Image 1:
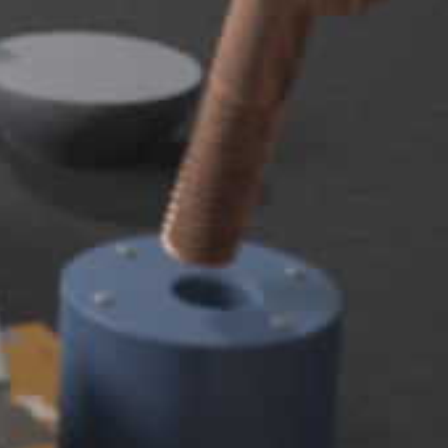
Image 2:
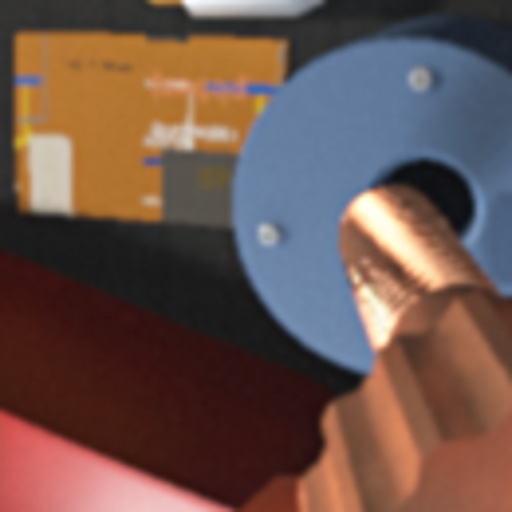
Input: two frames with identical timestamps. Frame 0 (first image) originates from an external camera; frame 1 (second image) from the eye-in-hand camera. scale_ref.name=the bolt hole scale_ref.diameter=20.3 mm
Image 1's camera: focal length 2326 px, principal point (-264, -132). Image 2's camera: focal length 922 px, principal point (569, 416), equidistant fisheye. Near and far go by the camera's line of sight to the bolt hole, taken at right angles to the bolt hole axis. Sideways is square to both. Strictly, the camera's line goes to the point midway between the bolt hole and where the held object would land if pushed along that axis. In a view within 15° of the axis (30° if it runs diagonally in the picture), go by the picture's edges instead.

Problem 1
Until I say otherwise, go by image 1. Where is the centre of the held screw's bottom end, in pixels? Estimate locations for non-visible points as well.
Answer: (199, 246)
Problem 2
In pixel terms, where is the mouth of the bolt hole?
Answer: (215, 291)
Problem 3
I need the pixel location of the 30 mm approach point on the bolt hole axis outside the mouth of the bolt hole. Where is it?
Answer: (221, 181)
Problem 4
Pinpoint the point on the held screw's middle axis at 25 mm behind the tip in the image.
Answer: (223, 170)
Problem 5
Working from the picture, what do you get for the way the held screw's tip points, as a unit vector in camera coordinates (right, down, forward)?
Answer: [-0.14, 0.85, 0.51]
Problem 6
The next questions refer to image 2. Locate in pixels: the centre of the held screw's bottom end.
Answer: (389, 235)
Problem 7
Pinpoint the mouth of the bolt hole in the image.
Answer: (424, 210)
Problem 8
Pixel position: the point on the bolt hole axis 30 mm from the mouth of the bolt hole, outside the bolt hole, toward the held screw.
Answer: (398, 258)
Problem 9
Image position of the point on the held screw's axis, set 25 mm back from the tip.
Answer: (414, 280)
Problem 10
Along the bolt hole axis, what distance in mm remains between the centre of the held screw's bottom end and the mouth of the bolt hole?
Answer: 10.7 mm
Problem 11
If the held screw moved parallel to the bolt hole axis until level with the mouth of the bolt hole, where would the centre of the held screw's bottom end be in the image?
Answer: (398, 219)
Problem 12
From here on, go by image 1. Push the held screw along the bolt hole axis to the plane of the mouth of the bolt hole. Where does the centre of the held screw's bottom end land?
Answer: (197, 285)
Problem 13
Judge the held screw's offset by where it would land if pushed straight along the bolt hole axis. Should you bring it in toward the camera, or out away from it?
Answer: In toward the camera
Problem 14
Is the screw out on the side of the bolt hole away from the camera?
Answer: Yes
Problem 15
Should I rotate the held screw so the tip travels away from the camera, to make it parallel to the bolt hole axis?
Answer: no
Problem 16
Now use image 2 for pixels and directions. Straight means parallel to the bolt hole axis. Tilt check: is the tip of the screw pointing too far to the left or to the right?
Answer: left
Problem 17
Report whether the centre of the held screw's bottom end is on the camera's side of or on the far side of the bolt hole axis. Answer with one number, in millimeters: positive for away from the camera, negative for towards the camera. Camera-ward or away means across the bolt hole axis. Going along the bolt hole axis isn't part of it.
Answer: +4.3
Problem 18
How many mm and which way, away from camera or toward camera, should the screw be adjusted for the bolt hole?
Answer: 4.3 mm toward the camera.
